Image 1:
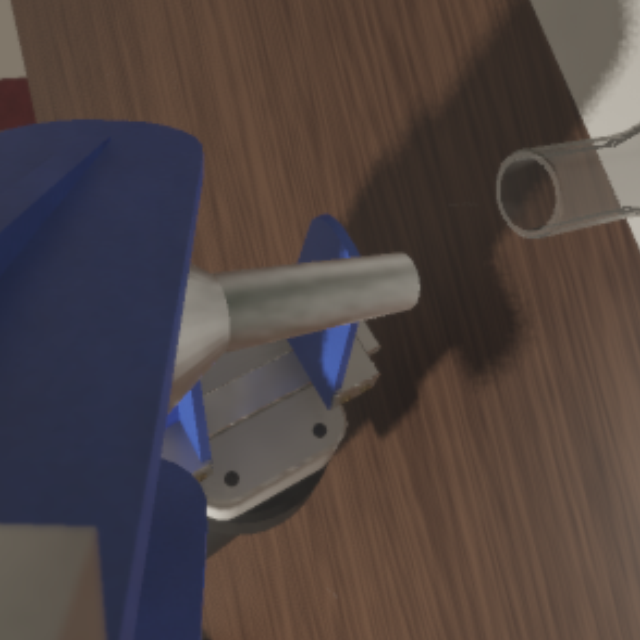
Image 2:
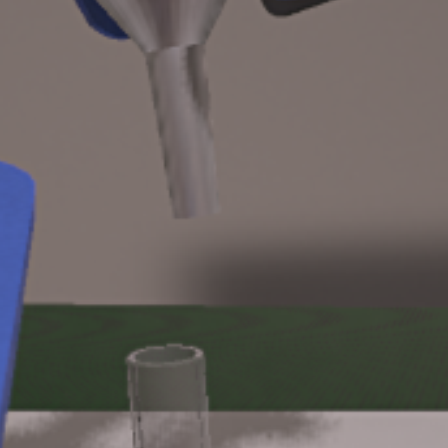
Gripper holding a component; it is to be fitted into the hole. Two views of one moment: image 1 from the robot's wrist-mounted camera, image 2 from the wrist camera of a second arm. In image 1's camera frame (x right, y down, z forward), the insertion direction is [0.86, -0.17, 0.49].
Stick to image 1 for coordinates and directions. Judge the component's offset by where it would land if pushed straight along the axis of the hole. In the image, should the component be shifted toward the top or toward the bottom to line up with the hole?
Toward the top
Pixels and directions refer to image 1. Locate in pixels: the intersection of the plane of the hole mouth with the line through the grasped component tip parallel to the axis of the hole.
(533, 249)
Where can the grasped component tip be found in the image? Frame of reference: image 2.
(196, 214)
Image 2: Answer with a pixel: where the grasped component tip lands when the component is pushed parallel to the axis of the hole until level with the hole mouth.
(206, 358)
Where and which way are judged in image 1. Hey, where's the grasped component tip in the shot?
(402, 281)
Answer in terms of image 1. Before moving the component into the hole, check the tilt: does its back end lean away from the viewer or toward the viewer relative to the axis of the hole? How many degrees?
away, 2.6 deg
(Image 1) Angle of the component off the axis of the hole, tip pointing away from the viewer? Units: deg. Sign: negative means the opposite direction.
-2.6
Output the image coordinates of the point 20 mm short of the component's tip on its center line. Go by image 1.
(285, 301)
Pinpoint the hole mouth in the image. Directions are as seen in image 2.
(165, 354)
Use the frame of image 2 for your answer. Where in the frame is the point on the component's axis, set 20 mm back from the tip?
(182, 108)
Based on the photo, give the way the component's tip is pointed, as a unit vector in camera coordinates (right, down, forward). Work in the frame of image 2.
[0.14, 0.98, 0.16]
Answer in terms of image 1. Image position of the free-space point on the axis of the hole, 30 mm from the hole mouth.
(384, 222)
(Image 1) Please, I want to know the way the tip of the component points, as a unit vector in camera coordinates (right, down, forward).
[0.89, -0.12, 0.45]
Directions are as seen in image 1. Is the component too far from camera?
Yes
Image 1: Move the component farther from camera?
No
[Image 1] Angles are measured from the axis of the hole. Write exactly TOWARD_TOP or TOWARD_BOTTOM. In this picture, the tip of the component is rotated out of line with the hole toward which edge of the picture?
TOWARD_BOTTOM
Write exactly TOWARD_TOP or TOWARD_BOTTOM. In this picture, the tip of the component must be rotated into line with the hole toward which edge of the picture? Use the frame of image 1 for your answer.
TOWARD_TOP
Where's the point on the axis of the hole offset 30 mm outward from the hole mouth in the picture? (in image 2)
(154, 205)
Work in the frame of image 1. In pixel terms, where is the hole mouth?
(526, 194)
